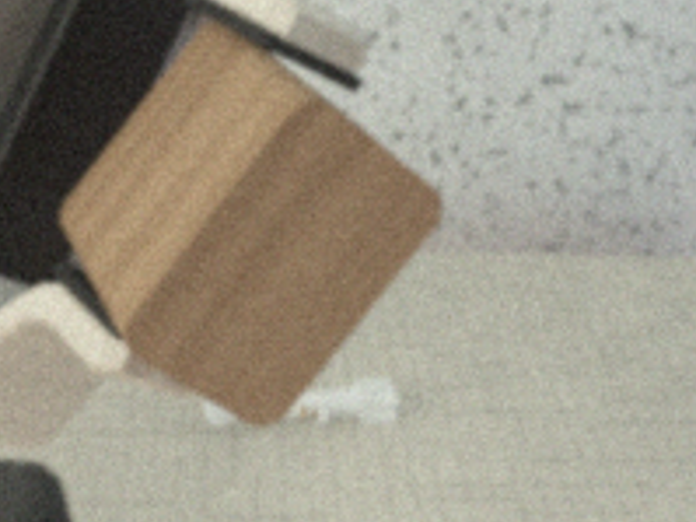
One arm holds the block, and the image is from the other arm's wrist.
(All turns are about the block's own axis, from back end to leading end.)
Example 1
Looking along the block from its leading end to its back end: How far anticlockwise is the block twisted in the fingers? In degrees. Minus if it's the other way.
-11
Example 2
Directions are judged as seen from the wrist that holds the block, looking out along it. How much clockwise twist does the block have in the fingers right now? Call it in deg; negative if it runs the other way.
-11
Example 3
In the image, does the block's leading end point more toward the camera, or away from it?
Toward
